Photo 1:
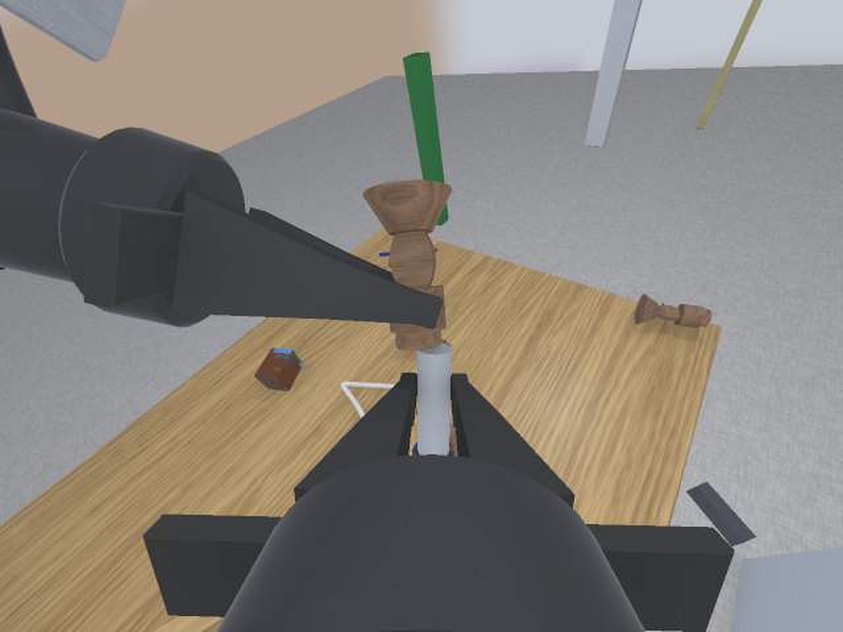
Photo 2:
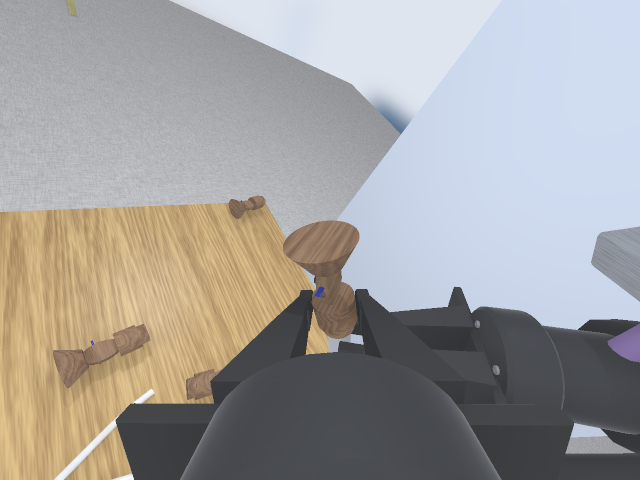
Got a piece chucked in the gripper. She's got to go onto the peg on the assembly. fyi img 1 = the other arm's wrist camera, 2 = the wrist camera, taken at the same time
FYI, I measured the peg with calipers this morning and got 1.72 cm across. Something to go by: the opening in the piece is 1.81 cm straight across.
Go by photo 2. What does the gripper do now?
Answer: Swing the piece's back end 7.3 degrees right and 3.1 degrees away from the camera, pivoting on its leading end. Shift the piece 1 mm right and 7 mm away from the camera. Then slide it straight on.

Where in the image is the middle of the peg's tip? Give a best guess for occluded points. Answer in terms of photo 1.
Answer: (434, 348)

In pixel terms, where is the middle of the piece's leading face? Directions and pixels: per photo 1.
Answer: (419, 344)

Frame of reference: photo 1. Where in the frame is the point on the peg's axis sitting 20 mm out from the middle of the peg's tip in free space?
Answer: (434, 308)

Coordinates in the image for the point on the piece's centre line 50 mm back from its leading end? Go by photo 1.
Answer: (411, 240)

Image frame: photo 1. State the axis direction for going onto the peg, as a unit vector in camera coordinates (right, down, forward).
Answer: [0.00, 0.96, 0.28]

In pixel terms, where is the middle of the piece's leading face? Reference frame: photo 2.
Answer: (338, 324)

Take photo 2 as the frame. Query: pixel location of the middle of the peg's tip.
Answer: (339, 318)

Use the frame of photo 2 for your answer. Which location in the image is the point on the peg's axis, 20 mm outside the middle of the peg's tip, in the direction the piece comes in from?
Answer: (339, 297)

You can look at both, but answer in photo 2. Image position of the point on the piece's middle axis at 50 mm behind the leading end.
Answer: (327, 269)

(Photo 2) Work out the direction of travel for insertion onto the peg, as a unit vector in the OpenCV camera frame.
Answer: [0.04, 0.85, 0.52]

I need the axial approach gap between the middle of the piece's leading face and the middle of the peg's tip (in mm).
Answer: 2 mm

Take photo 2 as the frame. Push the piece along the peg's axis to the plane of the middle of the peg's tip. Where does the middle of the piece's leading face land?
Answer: (338, 326)

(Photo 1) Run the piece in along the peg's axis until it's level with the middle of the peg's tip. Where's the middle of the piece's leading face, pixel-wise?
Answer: (419, 348)

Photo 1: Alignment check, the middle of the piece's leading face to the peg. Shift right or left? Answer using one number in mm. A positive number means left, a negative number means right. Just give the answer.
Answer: -7

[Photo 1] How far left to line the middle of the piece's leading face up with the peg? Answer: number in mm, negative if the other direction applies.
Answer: -7
